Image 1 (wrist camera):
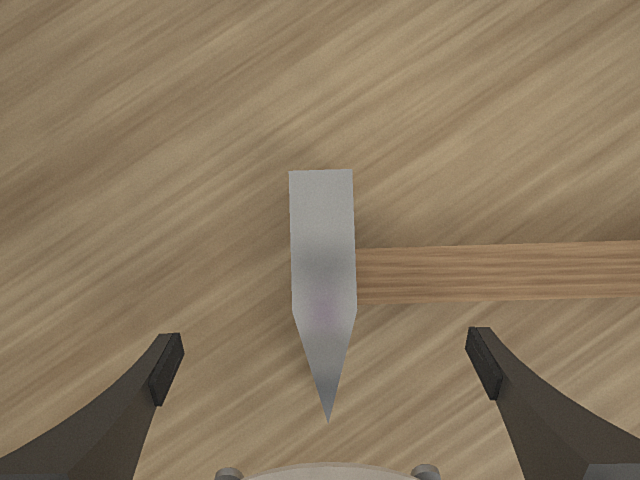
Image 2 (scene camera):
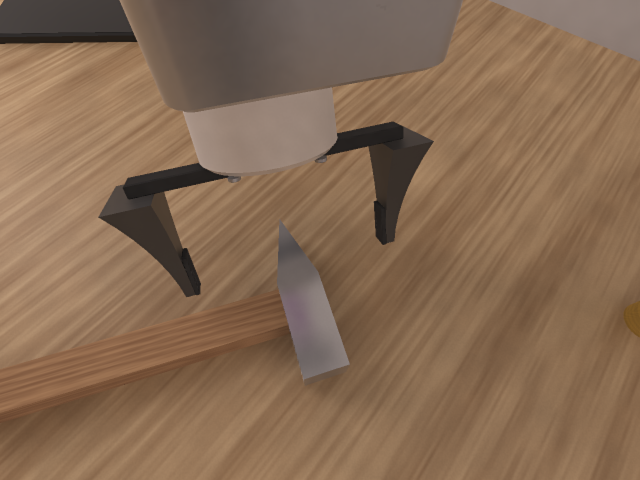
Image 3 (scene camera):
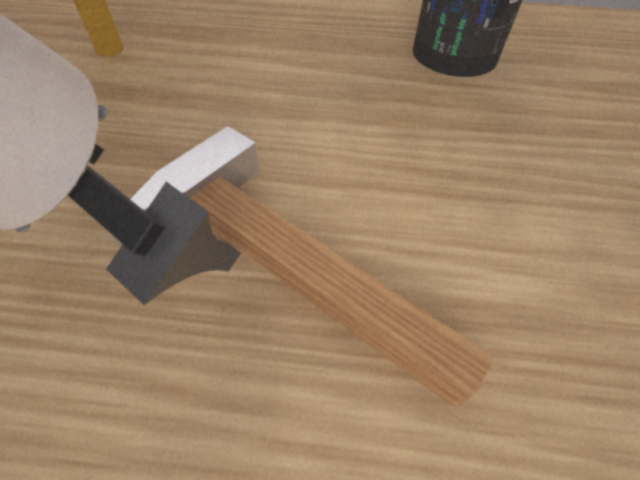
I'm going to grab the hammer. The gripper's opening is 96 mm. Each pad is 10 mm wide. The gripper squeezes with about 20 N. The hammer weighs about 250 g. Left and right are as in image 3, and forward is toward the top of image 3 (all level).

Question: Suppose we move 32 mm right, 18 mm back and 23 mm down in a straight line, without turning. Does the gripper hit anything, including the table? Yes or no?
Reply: Yes
